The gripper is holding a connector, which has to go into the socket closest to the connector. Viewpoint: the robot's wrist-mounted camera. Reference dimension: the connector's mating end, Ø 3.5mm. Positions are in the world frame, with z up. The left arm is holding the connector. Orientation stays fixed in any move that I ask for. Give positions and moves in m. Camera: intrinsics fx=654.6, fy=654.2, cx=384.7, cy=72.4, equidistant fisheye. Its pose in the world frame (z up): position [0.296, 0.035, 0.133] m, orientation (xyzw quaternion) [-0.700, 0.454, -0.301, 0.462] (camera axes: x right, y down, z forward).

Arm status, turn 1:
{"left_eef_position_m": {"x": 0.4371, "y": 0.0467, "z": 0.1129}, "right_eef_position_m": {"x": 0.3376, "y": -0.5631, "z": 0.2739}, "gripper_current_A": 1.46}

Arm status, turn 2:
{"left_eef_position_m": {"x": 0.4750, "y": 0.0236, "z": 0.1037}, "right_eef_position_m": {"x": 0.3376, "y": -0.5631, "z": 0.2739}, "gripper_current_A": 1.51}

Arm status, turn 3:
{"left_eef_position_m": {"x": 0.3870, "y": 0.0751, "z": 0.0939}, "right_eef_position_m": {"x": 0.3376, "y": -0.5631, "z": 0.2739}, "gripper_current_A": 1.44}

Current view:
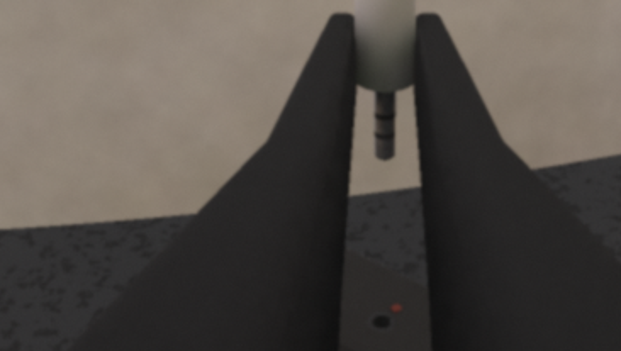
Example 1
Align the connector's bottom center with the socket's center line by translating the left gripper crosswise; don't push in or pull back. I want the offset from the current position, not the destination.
{"x": -0.0010, "y": 0.0001, "z": 0.0000}
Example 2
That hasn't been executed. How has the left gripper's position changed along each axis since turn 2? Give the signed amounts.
{"x": -0.0880, "y": 0.0515, "z": -0.0098}
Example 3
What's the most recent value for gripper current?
1.44 A
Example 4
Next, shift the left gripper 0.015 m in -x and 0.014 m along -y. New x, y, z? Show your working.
Now at {"x": 0.3870, "y": 0.0751, "z": 0.0939}
Move by {"x": -0.0150, "y": -0.0140, "z": 0.0000}
x: 0.3870 - 0.0150 = 0.3720
y: 0.0751 - 0.0140 = 0.0611
z: 0.0939 + 0.0000 = 0.0939
Answer: {"x": 0.3720, "y": 0.0611, "z": 0.0939}
